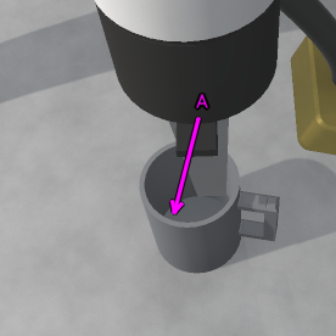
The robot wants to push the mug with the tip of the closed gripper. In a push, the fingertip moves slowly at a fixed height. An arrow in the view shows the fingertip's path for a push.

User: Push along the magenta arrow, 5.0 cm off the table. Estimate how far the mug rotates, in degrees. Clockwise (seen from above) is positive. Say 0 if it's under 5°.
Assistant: -34
